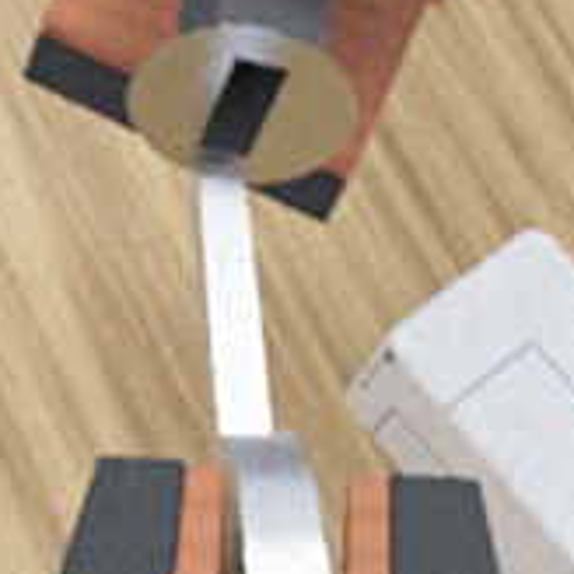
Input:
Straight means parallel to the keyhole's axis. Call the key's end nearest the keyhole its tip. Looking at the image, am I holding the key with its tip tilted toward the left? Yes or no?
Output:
Yes

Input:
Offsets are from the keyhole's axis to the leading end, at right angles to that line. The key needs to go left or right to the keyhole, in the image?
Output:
Right

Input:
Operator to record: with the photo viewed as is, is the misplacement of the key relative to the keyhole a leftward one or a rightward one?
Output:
Leftward

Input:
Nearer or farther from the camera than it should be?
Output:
farther

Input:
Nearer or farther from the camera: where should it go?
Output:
nearer

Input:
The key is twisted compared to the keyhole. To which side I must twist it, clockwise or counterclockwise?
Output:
Clockwise
